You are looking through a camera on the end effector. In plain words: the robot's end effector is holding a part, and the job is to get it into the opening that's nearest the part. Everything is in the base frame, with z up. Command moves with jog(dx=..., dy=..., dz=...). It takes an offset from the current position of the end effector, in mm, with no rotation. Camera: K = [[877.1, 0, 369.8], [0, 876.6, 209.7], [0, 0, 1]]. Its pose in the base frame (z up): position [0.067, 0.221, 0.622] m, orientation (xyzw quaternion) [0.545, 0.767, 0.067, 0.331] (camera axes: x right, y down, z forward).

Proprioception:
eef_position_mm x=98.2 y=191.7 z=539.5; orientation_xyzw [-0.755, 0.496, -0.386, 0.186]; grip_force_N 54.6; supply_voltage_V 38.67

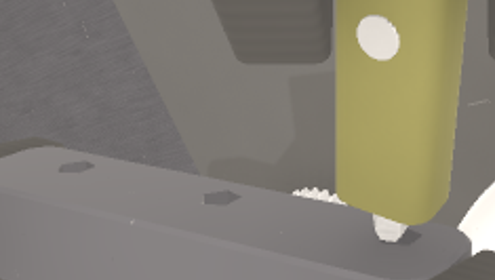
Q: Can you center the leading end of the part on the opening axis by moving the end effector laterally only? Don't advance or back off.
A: jog(dx=-0.1, dy=0.8, dz=-1.0)
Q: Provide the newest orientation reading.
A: [-0.755, 0.496, -0.386, 0.186]
